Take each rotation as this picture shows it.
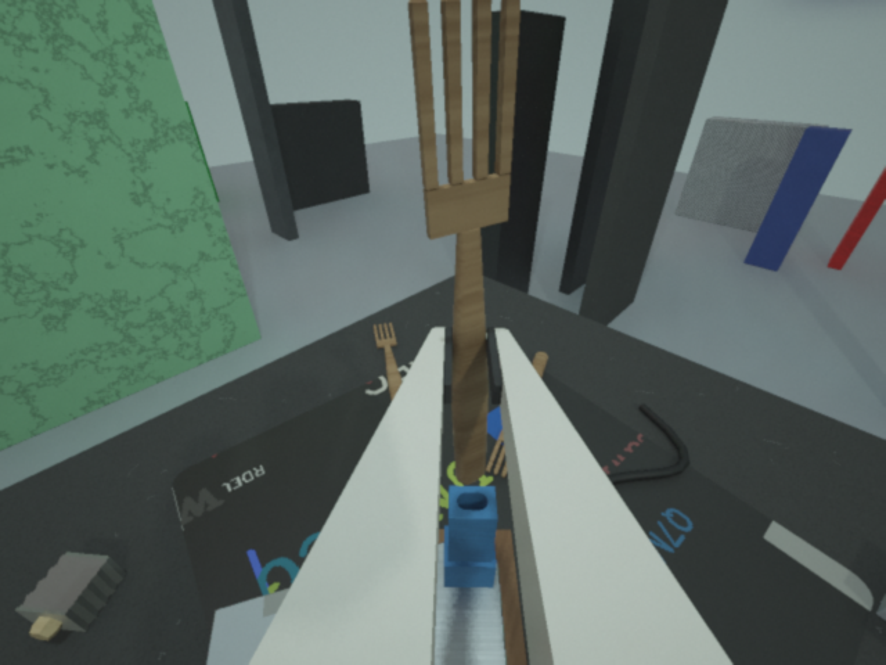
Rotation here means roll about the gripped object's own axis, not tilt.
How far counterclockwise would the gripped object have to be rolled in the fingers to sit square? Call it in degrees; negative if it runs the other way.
-26

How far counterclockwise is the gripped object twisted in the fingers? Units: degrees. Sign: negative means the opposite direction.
26
